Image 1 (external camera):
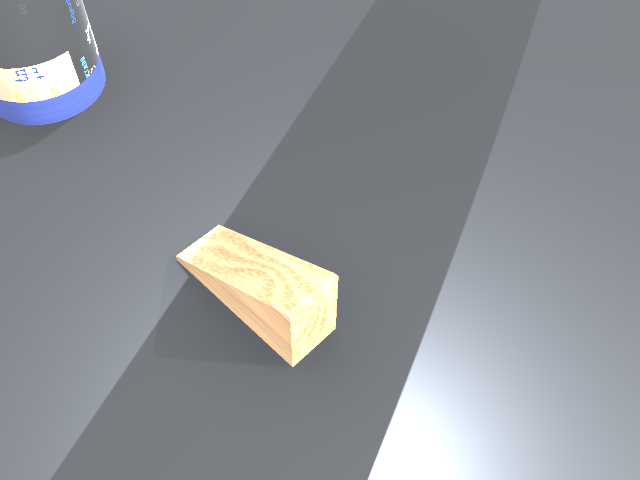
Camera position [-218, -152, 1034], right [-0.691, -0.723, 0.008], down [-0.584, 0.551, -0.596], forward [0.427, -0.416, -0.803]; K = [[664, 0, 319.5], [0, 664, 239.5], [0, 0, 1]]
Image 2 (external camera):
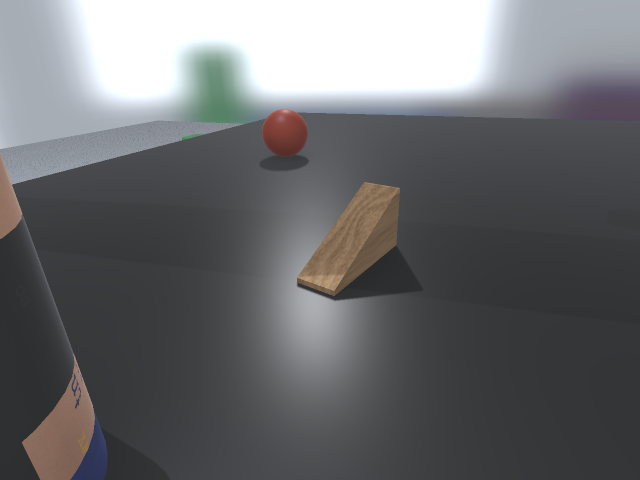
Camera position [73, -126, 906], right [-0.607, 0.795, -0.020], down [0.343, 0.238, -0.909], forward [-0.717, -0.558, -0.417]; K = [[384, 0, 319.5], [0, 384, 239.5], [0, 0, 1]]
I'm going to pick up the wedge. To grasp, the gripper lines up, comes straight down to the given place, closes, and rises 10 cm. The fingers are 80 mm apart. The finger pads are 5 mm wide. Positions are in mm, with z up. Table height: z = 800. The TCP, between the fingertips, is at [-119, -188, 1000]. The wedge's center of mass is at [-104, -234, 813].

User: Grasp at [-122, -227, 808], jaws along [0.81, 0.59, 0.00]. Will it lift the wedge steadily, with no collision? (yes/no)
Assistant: no
